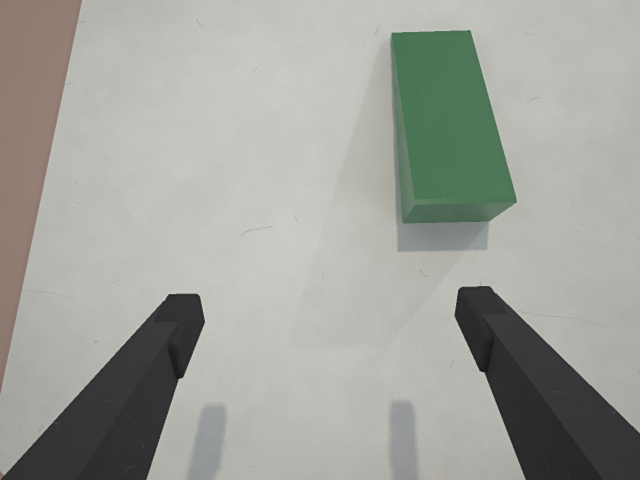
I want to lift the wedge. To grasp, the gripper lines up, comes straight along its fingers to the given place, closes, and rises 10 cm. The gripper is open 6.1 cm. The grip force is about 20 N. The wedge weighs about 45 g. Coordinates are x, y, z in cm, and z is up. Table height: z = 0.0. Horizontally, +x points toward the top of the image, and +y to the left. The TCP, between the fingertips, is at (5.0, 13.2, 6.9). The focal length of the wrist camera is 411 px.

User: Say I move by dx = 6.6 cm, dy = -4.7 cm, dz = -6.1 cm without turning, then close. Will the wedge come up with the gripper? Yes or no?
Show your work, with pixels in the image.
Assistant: Open fingertips: (367, 157) and (513, 153)
Their height above the table: 0.9 cm
Way in: clear.
The fingers overlap it by 2.4 cm from their tips.
Width at the pads: 3.6 cm
Once gripped, the pads press on it head-on.
Weight: about 45 g
Center of mass: (444, 139)
The pads can hold that.
Answer: Yes

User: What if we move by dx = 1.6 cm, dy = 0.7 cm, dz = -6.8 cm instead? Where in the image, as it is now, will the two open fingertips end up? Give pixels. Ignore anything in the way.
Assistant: (237, 279) and (386, 275)

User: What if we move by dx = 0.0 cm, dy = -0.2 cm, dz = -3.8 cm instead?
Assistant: (245, 314) and (428, 310)

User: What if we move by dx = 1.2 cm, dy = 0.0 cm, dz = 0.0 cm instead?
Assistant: (206, 258) and (452, 252)
